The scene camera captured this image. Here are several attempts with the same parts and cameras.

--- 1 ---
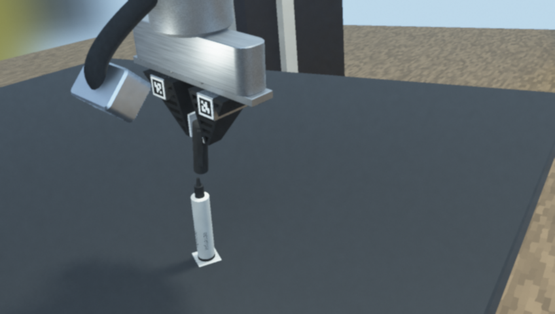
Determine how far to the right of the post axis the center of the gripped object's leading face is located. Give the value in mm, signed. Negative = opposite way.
+3.3

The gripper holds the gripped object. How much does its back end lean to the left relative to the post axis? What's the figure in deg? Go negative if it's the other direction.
-3

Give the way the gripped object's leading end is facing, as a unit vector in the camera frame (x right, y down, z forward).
[-0.08, 0.76, 0.64]

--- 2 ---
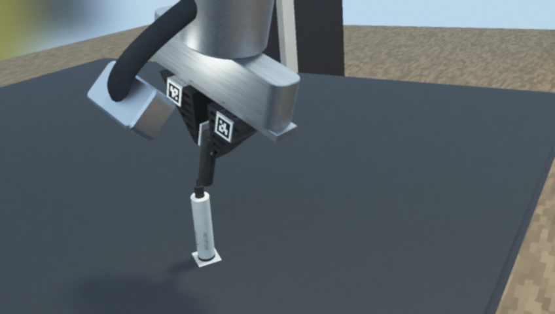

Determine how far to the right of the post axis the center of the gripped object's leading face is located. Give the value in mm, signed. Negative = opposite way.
+5.6

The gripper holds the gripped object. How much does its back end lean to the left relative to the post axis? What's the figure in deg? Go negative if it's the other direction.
-9

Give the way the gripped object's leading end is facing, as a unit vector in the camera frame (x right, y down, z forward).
[-0.17, 0.79, 0.59]

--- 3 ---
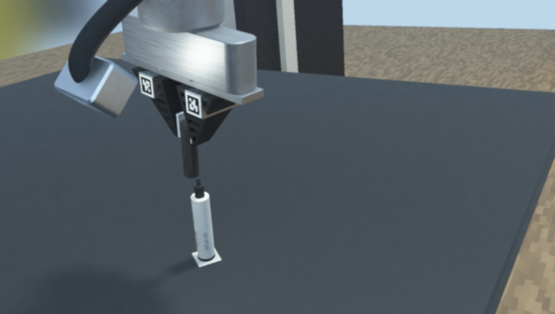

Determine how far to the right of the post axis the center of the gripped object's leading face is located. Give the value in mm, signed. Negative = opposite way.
-4.6

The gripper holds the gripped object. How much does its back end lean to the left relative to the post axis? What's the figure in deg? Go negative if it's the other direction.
-2

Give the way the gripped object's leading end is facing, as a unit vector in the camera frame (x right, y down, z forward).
[-0.03, 0.83, 0.55]

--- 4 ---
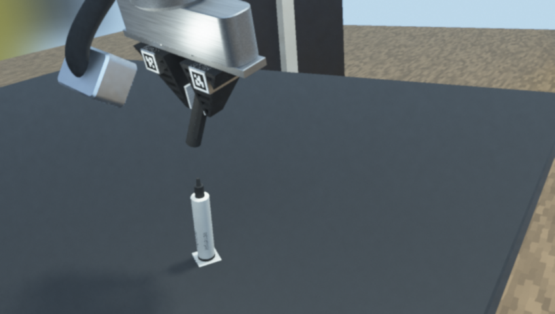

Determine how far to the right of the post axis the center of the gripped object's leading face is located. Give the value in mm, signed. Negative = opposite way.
-0.5

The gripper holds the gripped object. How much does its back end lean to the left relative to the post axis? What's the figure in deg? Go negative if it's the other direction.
-14

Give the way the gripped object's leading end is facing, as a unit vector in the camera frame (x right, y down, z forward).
[-0.26, 0.78, 0.57]

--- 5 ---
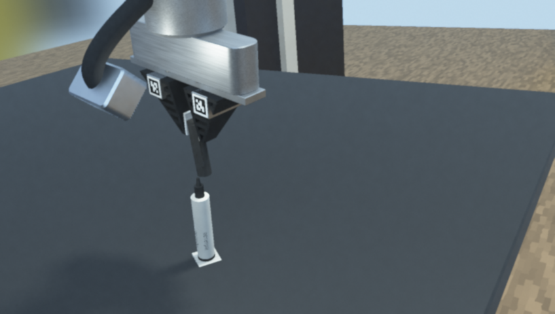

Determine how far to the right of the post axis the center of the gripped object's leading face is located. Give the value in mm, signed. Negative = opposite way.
+5.9

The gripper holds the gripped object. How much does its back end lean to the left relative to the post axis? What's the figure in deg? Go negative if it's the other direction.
+5

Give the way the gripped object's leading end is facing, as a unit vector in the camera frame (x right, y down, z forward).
[0.12, 0.91, 0.40]

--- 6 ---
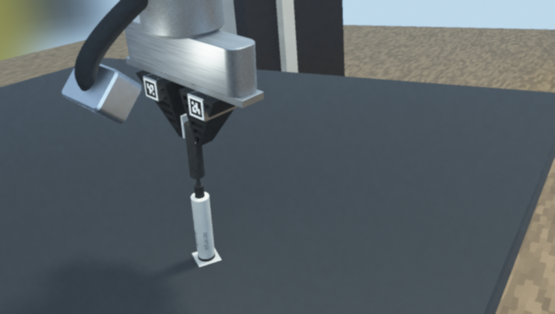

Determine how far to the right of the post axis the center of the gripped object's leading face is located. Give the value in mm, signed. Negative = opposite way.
0.0

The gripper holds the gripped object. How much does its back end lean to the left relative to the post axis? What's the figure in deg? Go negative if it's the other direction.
0

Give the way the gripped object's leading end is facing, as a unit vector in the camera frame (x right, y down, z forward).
[0.02, 0.87, 0.50]

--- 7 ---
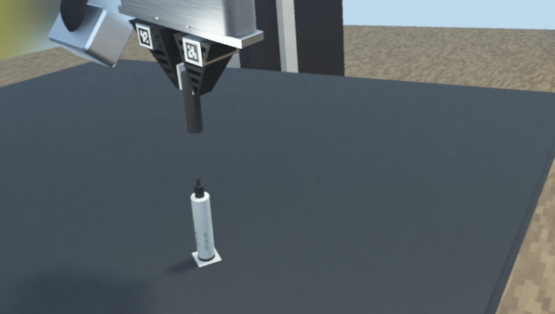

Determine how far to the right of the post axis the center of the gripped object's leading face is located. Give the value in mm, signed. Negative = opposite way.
+2.3

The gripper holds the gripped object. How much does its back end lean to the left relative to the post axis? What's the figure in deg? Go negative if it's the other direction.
0

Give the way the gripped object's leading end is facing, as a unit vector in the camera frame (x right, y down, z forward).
[0.02, 0.87, 0.50]
